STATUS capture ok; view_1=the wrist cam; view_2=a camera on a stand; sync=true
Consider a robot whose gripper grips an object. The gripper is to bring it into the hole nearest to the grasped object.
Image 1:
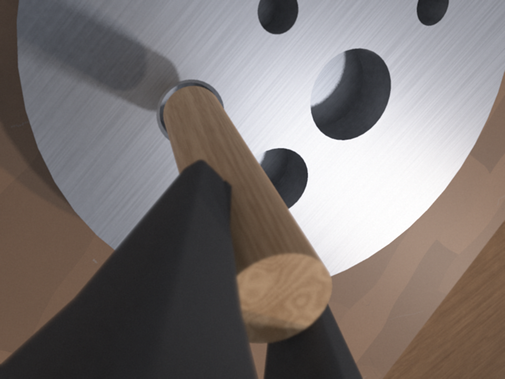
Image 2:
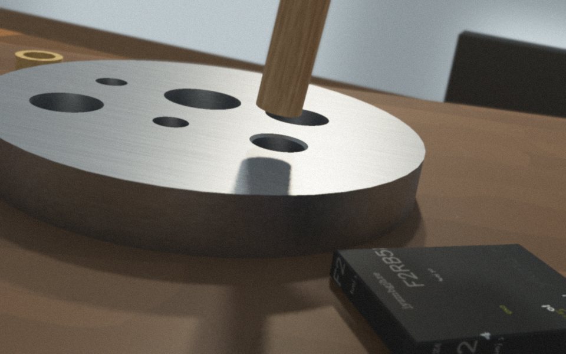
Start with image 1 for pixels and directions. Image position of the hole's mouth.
(191, 114)

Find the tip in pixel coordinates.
(192, 114)

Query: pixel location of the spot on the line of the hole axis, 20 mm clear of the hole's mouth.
(207, 134)

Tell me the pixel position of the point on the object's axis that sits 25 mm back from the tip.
(209, 151)

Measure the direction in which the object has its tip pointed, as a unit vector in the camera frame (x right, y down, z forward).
[-0.27, -0.49, 0.83]

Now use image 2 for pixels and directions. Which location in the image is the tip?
(278, 108)

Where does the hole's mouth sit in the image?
(278, 142)

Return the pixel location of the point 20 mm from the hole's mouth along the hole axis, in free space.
(286, 89)

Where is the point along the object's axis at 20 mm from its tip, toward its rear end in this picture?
(292, 53)

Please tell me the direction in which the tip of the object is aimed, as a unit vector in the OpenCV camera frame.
[-0.24, 0.90, 0.36]

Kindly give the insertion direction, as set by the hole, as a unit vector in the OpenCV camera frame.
[-0.14, 0.93, 0.34]

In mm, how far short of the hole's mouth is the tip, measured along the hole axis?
13.7 mm

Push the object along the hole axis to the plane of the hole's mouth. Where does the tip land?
(273, 145)

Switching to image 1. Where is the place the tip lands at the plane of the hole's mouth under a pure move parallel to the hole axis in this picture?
(182, 102)

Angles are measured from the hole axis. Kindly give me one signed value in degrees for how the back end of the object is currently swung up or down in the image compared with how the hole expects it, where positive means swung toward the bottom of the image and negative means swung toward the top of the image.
+4°

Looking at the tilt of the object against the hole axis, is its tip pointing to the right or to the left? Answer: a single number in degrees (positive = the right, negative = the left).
5

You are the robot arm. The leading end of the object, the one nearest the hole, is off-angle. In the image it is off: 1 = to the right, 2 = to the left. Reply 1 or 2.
1

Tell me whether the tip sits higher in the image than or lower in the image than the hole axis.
higher
